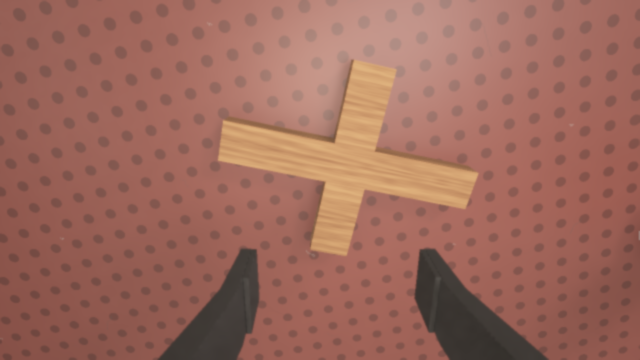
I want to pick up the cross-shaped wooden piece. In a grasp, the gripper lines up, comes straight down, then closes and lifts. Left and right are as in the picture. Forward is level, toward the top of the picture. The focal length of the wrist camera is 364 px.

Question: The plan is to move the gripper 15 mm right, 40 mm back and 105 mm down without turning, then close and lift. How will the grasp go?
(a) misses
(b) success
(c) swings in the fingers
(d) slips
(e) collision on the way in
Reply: b
